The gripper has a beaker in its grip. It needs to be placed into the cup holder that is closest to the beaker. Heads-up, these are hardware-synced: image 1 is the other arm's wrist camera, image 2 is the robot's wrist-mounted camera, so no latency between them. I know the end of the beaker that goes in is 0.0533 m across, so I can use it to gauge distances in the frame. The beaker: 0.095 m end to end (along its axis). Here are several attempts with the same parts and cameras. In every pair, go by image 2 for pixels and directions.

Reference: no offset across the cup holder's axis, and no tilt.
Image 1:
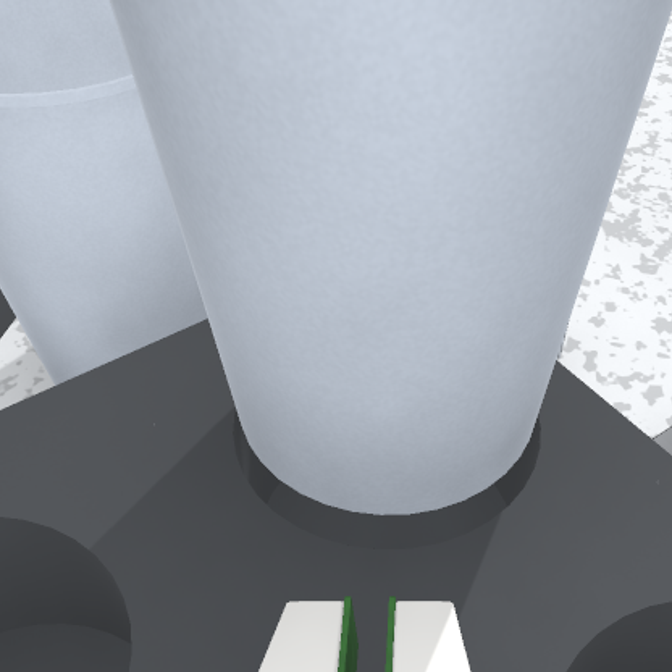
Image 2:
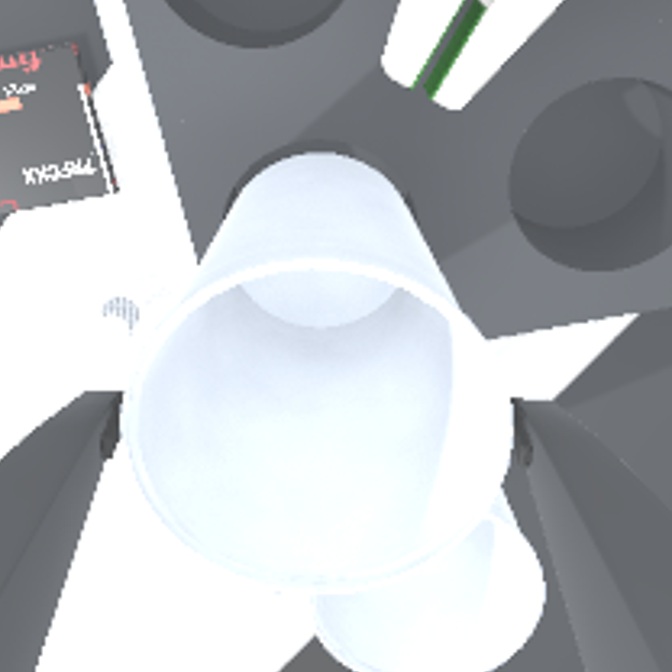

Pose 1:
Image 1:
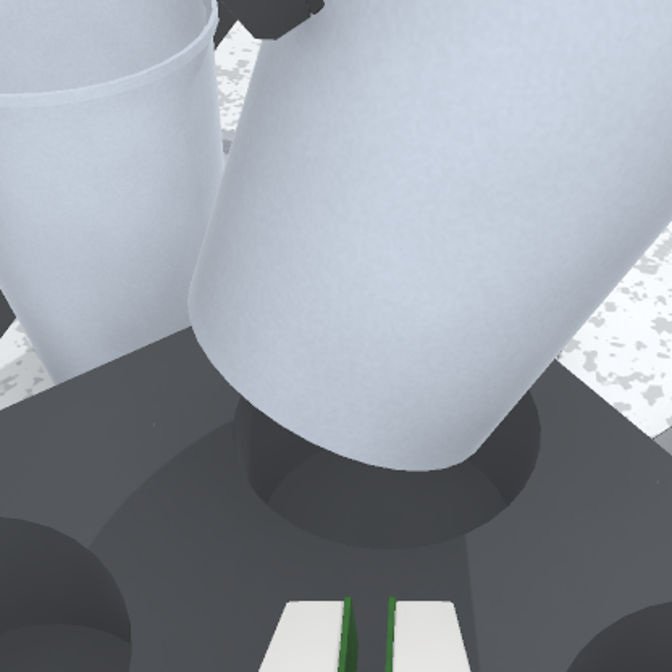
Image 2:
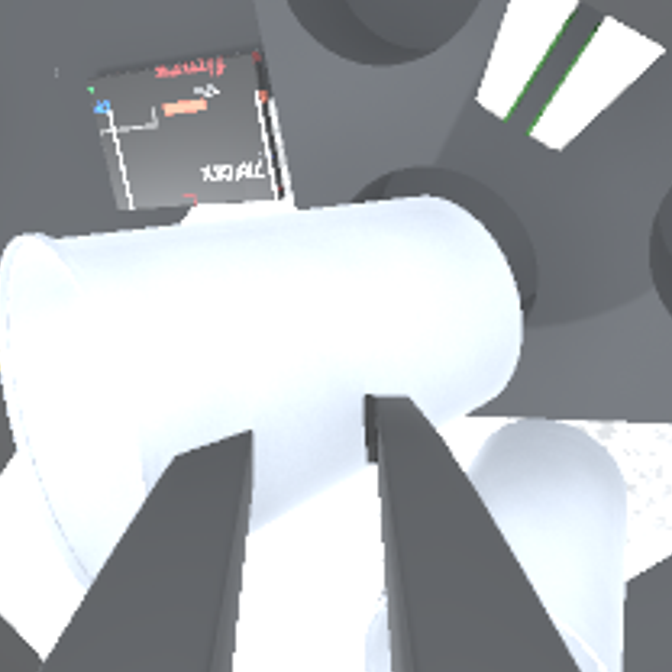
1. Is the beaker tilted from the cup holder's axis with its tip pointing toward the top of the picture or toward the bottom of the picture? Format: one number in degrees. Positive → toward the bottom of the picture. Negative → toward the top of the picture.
1.4

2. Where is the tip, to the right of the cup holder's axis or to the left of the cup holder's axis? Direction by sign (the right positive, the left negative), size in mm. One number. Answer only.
7.5
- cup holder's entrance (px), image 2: [430, 269]
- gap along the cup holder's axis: 20.0 mm

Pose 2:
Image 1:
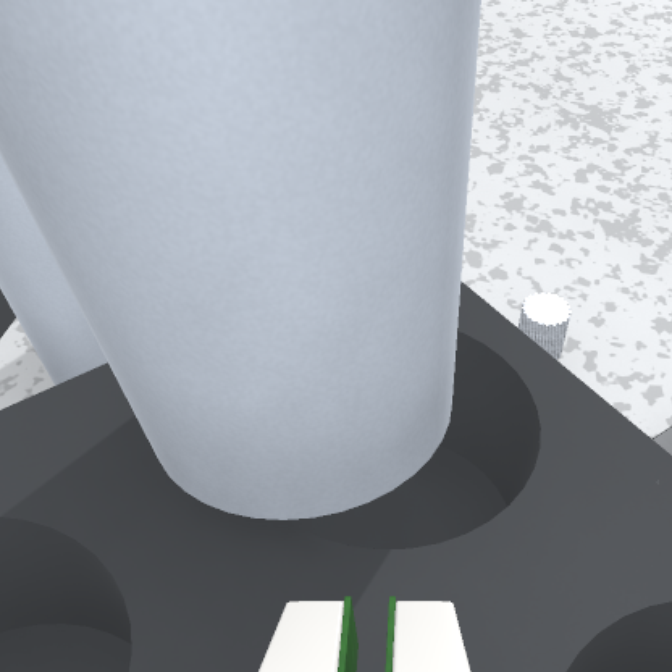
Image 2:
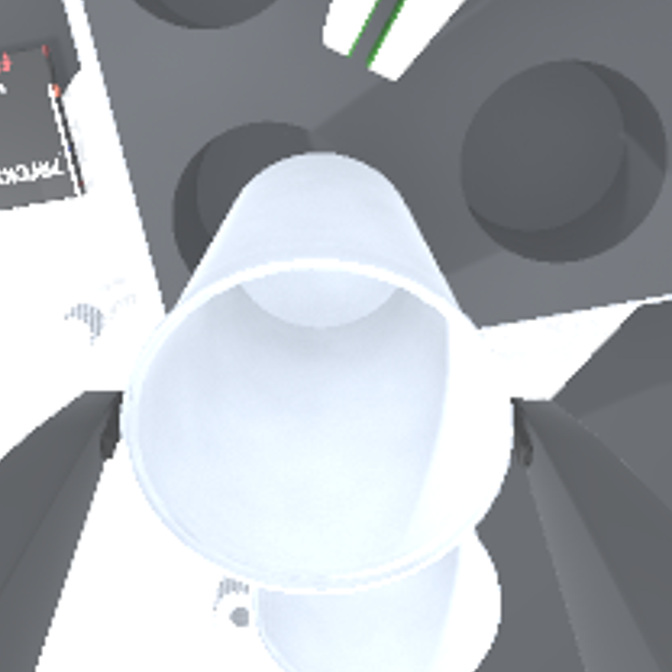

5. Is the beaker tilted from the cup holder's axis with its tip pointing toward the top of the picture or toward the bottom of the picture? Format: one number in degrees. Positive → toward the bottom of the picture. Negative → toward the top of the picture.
-6.2

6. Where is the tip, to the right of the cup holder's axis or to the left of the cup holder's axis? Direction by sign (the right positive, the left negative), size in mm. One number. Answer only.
14.5
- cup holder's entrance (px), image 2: [270, 221]
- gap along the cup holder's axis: 5.6 mm

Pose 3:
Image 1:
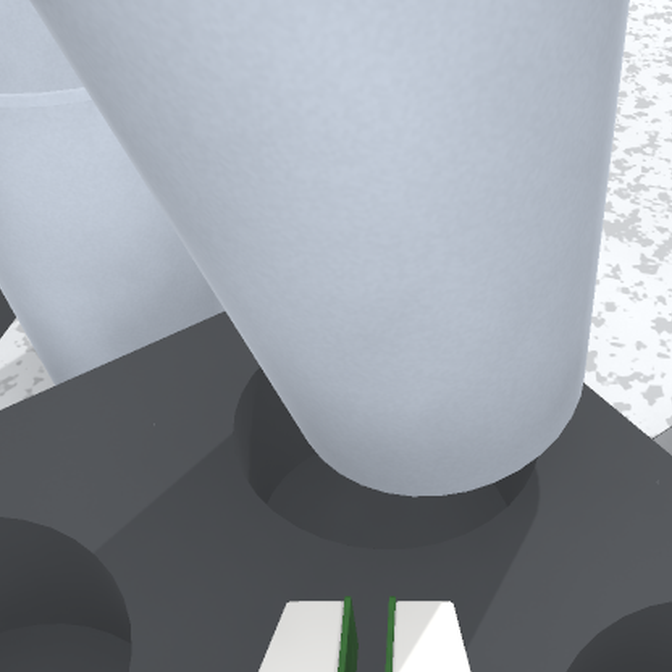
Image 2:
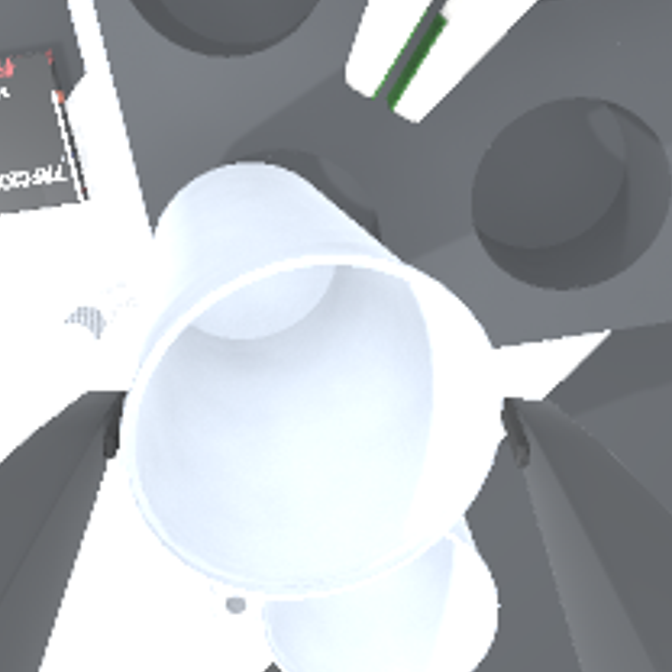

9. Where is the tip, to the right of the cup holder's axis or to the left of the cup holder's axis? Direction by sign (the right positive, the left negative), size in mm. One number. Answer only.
-9.3
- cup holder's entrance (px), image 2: [283, 245]
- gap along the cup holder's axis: 9.4 mm

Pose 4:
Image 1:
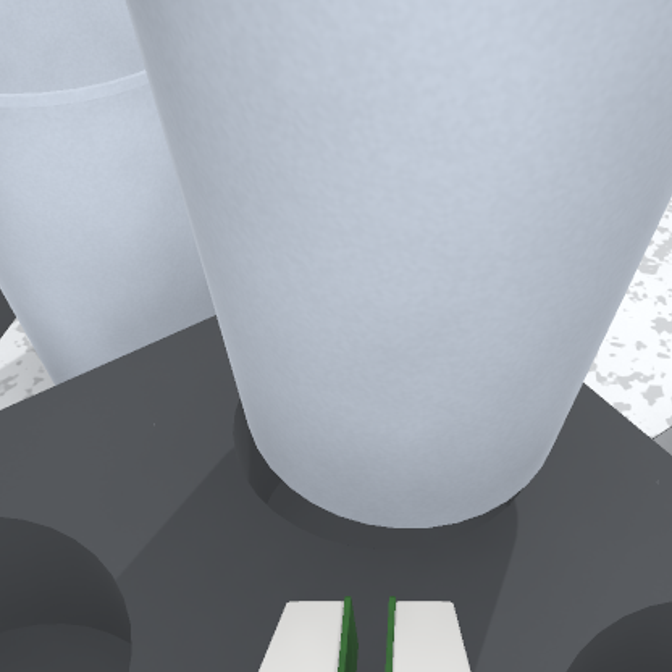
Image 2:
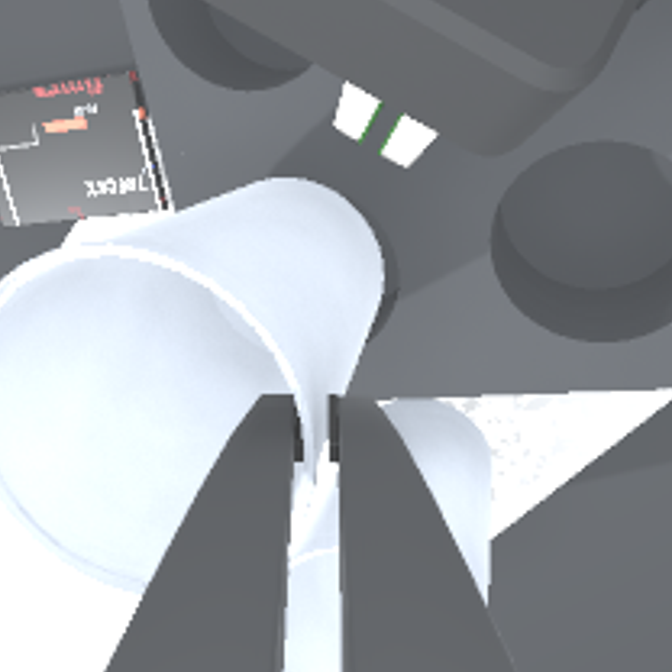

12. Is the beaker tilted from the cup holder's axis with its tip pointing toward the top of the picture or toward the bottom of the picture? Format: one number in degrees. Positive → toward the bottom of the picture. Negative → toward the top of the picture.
4.5

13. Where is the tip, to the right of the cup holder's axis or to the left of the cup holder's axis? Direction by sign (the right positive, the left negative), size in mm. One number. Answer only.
0.1
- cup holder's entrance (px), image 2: [304, 272]
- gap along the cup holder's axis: 13.6 mm

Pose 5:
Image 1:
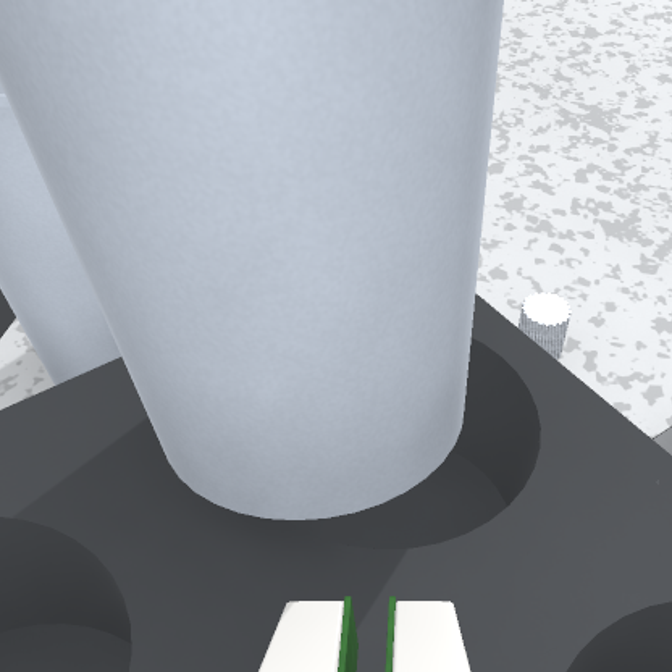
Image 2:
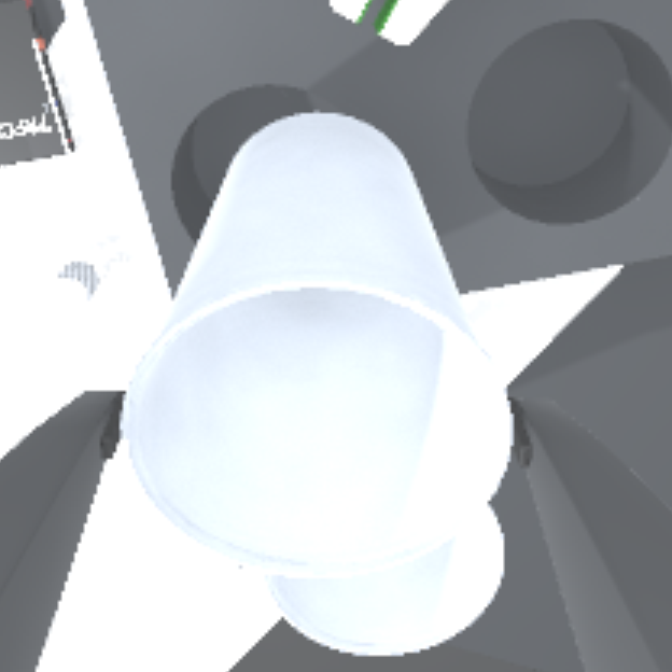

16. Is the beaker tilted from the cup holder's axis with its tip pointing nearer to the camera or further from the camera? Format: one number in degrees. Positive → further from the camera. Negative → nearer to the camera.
-8.6

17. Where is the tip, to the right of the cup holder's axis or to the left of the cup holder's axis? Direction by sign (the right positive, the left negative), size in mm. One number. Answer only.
13.4
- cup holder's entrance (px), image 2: [273, 186]
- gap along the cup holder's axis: 5.7 mm
